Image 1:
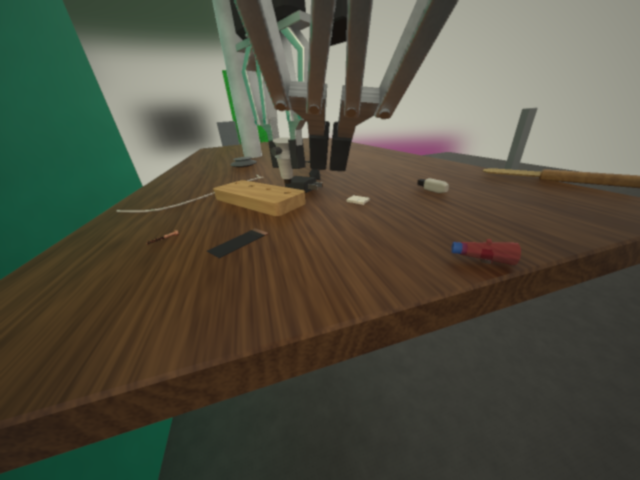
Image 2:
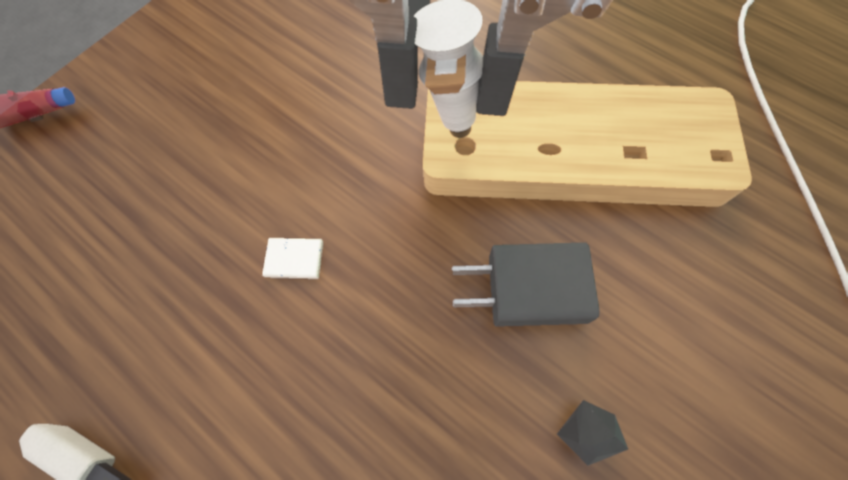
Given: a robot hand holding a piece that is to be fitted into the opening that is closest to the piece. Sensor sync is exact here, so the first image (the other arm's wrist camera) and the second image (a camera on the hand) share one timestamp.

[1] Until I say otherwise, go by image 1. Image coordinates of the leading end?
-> [287, 182]

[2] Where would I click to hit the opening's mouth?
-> [287, 192]

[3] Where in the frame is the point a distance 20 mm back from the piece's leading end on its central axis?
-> [286, 165]

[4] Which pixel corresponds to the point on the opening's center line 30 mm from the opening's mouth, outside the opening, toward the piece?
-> [283, 166]

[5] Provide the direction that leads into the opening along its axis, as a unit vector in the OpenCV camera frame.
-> [0.07, 0.88, 0.47]

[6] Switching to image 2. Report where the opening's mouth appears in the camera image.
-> [465, 146]

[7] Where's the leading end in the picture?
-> [460, 129]

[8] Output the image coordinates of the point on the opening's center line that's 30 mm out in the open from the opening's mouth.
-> [470, 97]

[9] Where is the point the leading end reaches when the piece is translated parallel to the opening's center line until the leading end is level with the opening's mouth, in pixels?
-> [459, 147]

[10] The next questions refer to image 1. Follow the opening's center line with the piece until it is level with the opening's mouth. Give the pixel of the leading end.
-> [289, 192]

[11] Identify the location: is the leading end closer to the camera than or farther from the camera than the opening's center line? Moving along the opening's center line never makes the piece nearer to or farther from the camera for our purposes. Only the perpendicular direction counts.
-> Closer

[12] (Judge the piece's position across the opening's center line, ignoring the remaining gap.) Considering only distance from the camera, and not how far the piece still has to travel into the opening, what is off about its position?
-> It is too close to the camera

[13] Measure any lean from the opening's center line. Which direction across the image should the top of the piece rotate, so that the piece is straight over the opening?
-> Left

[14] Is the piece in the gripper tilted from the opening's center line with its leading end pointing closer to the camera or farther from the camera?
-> Farther

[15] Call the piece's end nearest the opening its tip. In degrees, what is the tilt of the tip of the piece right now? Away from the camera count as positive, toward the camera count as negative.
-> +10°

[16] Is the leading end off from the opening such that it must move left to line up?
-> Yes
